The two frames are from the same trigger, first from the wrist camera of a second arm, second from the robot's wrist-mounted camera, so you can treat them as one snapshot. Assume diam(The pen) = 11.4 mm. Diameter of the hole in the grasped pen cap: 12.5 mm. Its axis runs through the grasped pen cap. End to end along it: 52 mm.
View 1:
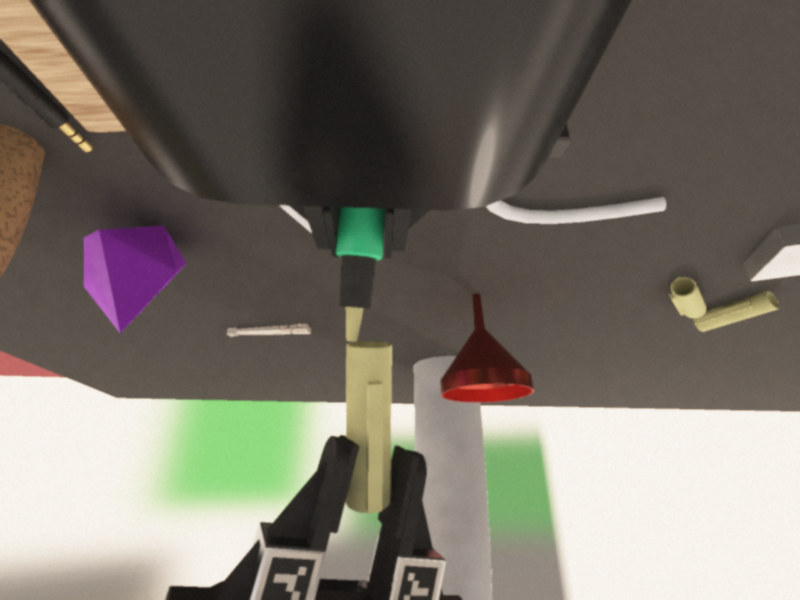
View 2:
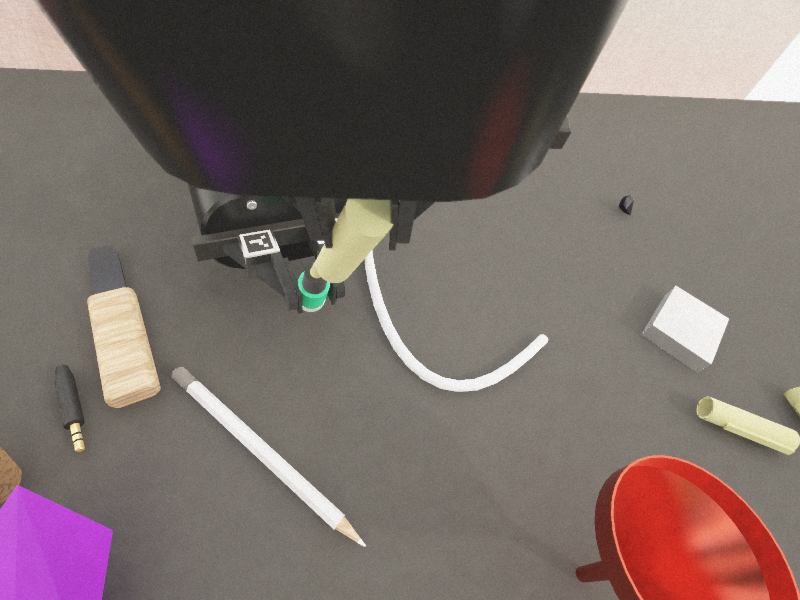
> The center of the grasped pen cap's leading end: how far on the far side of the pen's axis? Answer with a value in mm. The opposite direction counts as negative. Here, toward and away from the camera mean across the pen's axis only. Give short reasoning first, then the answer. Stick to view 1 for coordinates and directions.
View 1: leading end at x=369, y=344, pen at x=351, y=340
View 2: leading end at x=333, y=265, pen at x=318, y=263
Let g be the gap along the axis, d the offset away from view 1's camera, and s the offset to the right in view 1
s ≈ 5.7 mm
In view 1 it looks 0.6 mm out along the axis: 1.0 g - 0.09 d = 0.6
In view 2 it looks 0.6 mm out along the axis: 0.35 g - 0.85 d + 0.4 s = 0.6
Solving: g = 0.8 mm, d = 2.3 mm
Answer: +2.3
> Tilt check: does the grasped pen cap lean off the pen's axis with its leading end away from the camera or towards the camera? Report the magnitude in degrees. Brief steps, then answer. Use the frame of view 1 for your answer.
Leading end at x=369, y=344
50 mm back along its center line: x=368, y=493
If it were straight, that would be at x=355, y=498
The difference has a component of 4.0 px away from the camera
At about 1.48 px/mm, that's 4.0 / 1.48 = 2.7 mm
Its rear end leans asin(2.7 / 50) = 3° that way, so its leading end points towards the camera
Answer: towards, 3°
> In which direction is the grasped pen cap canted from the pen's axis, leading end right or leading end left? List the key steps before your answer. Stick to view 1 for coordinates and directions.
Leading end at x=369, y=344
50 mm back along its center line: x=368, y=493
If it were straight, that would be at x=355, y=498
The difference has a component of 12.4 px right
At about 3.05 px/mm, that's 12.4 / 3.05 = 4.1 mm
Its rear end leans asin(4.1 / 50) = 5° that way, so its leading end points left
Answer: left
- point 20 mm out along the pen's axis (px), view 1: x=346, y=403
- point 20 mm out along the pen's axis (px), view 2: x=322, y=244
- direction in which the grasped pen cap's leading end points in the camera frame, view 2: [-0.36, 0.22, 0.91]
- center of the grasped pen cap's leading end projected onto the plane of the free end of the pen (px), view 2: x=333, y=266
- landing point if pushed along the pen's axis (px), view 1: x=369, y=341
